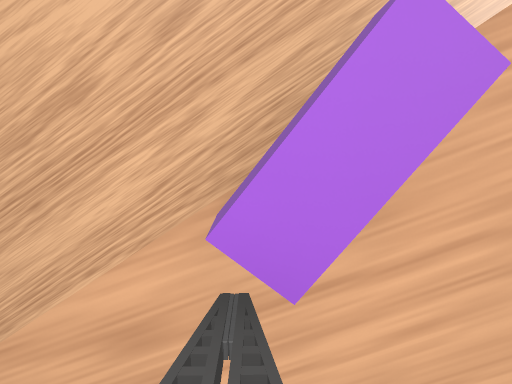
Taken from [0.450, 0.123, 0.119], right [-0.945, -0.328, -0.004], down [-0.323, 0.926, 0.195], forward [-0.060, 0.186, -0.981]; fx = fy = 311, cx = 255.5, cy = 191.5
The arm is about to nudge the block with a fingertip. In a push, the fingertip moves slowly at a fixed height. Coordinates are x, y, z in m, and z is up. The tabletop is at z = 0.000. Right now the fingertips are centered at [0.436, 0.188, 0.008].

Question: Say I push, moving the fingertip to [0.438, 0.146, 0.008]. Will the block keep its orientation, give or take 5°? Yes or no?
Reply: No

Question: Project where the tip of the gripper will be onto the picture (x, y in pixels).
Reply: [265, 201]

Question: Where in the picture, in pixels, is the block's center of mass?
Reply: [336, 152]

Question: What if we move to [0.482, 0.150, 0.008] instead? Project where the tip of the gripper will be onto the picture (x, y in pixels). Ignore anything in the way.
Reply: [147, 172]

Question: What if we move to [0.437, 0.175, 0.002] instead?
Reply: [245, 266]
